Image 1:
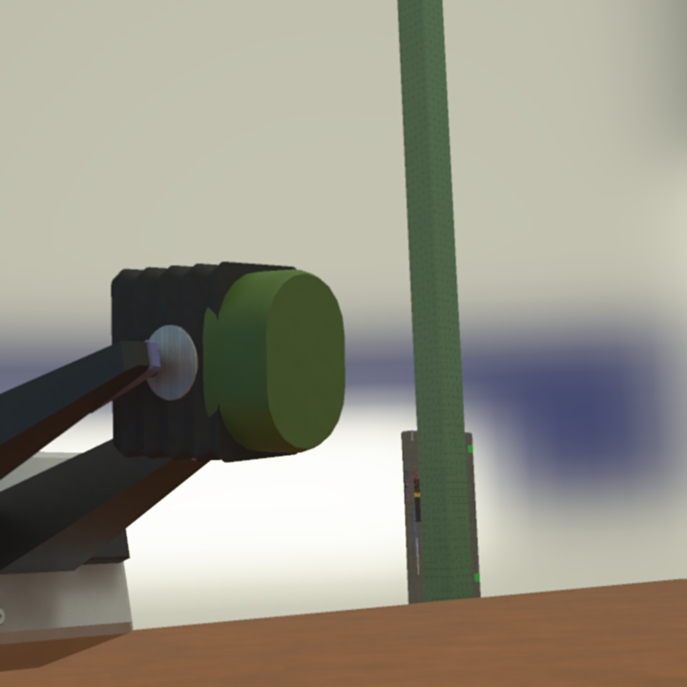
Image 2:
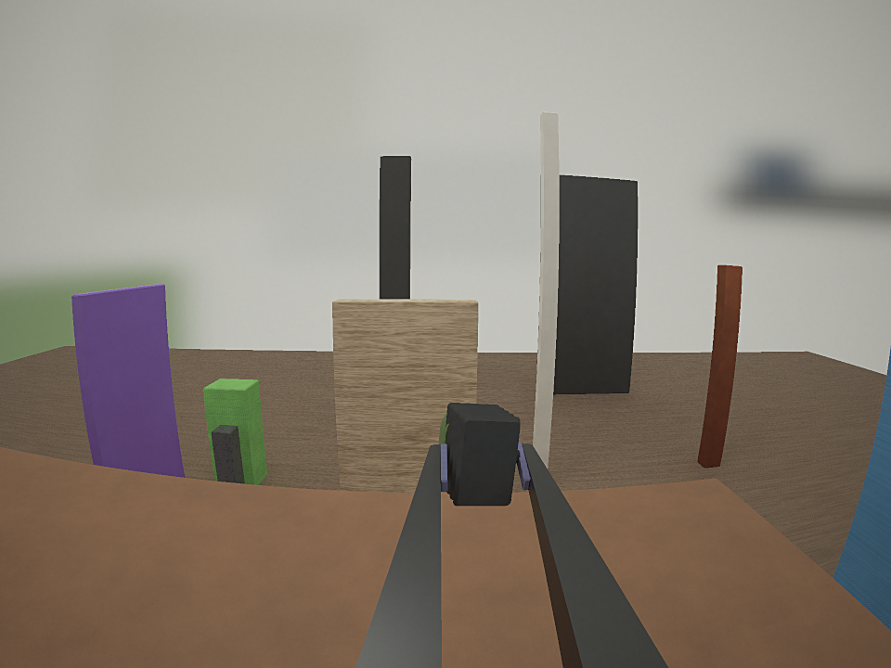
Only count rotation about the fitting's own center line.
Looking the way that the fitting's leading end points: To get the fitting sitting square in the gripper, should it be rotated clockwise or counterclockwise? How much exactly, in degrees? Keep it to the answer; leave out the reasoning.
5 degrees counterclockwise
